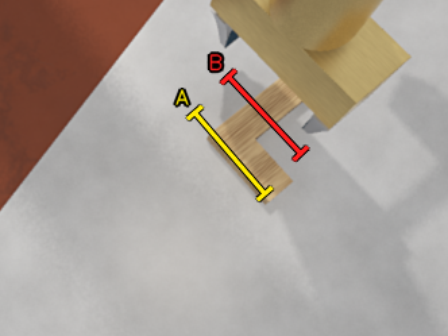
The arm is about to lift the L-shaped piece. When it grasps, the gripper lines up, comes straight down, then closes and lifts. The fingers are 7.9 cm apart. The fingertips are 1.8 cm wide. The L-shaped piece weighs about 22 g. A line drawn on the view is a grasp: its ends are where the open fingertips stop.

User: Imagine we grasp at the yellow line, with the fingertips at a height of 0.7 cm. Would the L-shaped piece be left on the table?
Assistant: Yes
